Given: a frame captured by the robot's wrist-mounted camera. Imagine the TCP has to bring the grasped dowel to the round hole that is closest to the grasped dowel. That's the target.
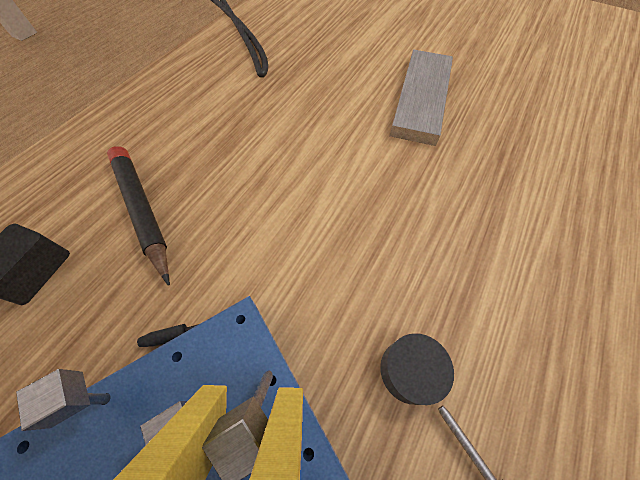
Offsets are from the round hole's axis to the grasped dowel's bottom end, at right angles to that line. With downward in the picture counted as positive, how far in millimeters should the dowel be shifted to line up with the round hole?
+2.5 mm

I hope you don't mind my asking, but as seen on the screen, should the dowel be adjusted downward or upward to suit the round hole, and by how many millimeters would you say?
Downward, 2.5 mm

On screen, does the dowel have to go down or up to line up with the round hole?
Down

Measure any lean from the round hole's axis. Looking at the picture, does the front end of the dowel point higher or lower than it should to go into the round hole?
higher
